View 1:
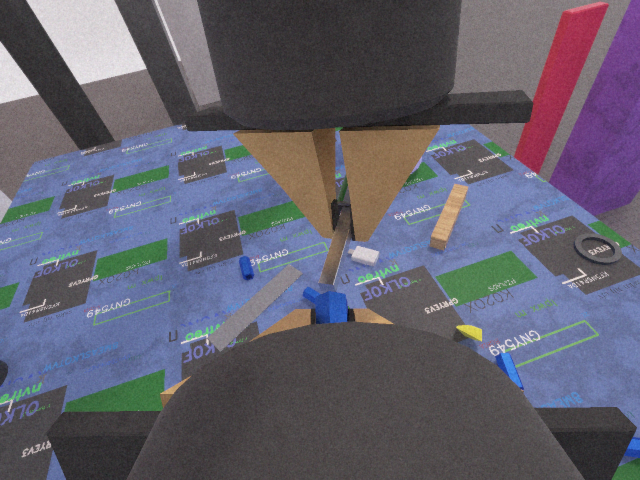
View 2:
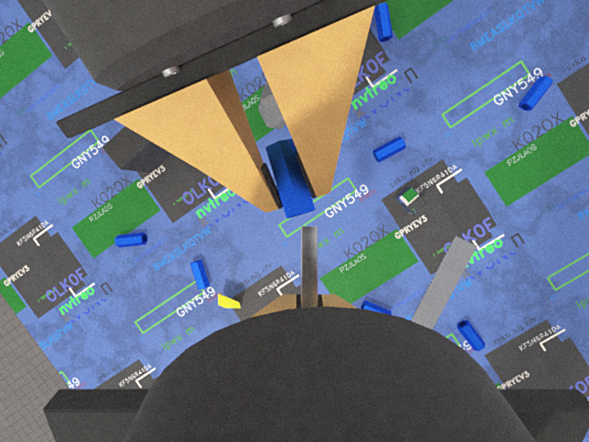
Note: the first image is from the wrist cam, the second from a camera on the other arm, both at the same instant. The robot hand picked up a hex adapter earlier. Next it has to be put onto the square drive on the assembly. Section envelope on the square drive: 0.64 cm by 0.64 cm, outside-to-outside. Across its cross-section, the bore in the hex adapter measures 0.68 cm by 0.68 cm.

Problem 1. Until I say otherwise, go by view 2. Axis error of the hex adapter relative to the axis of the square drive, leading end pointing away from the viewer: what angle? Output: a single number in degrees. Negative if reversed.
1

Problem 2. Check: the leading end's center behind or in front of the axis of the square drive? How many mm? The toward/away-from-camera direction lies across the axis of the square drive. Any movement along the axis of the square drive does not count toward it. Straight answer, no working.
0.3 mm in front

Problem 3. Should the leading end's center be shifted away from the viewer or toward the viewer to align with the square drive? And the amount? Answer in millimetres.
0.3 mm away

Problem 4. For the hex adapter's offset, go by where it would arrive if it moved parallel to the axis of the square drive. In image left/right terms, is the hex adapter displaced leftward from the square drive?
Yes

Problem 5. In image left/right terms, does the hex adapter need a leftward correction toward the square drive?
No

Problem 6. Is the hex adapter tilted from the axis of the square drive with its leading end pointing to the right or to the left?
right

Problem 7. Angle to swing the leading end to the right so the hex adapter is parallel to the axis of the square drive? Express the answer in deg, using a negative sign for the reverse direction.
-17
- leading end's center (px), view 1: x=331, y=299
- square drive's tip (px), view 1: x=327, y=287
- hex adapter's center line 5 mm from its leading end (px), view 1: x=332, y=311
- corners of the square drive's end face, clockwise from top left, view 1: x=317, y=282, x=333, y=284, x=336, y=293, x=321, y=290
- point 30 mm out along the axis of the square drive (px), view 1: x=304, y=364
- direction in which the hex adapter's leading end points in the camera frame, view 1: [-0.01, -0.78, 0.63]
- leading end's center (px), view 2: x=301, y=214
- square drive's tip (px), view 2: x=309, y=226
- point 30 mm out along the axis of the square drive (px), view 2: x=309, y=148
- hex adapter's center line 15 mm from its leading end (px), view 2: x=290, y=177
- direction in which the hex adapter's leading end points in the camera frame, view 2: [0.29, 0.96, 0.00]
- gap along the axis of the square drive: 4.5 mm
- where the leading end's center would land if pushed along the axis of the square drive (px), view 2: x=301, y=226
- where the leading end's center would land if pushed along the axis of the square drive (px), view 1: x=334, y=288

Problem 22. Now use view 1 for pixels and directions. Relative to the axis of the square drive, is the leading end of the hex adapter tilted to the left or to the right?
left
